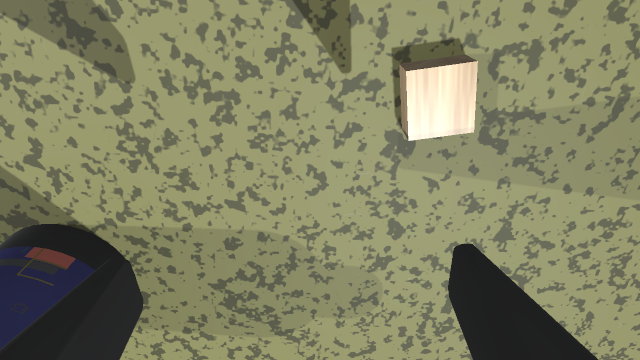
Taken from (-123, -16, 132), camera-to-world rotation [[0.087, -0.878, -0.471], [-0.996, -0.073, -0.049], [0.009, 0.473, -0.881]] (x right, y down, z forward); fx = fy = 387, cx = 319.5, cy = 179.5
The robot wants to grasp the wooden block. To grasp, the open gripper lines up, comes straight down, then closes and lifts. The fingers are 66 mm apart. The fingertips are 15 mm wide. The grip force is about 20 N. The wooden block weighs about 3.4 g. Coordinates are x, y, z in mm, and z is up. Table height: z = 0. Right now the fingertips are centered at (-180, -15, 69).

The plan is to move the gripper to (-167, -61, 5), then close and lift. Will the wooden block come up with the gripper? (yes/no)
yes
